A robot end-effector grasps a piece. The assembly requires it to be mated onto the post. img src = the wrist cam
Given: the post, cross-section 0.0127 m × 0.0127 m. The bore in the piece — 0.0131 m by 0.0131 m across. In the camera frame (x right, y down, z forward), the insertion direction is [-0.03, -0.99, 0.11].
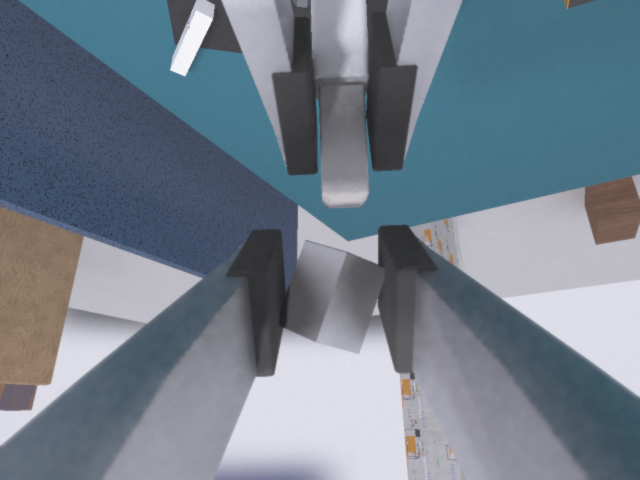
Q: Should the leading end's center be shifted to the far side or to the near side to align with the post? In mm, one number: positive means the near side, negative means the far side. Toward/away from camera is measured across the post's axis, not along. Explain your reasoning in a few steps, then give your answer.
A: Leading end at [345, 255], post at [345, 204]
Gap along the axis ≈ 14.8 mm
Pushed straight on, it lands at [343, 201]
Its miss has a component of 3.6 px to the near side
Scale that way ≈ 0.74 px/mm
Offset = 3.6 / 0.74 = 4.9 mm
Answer: -4.9
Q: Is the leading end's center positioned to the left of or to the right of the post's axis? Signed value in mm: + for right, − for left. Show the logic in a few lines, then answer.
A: Leading end at [345, 255], post at [345, 204]
Gap along the axis ≈ 14.8 mm
Pushed straight on, it lands at [343, 201]
Its miss has a component of 1.4 px left
Scale that way ≈ 3.63 px/mm
Offset = 1.4 / 3.63 = 0.4 mm
Answer: -0.4
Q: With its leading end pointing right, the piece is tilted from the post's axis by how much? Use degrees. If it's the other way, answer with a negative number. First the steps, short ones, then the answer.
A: Leading end at [345, 255]
20 mm back along its center line: [320, 327]
If it were straight, that would be at [348, 331]
The difference has a component of 27.4 px left
At about 3.81 px/mm, that's 27.4 / 3.81 = 7.2 mm
Its rear end leans asin(7.2 / 20) = 21° that way, so its leading end points right
Answer: 21
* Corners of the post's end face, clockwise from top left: [326, 201], [365, 200], [362, 207], [326, 209]
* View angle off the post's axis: 78°
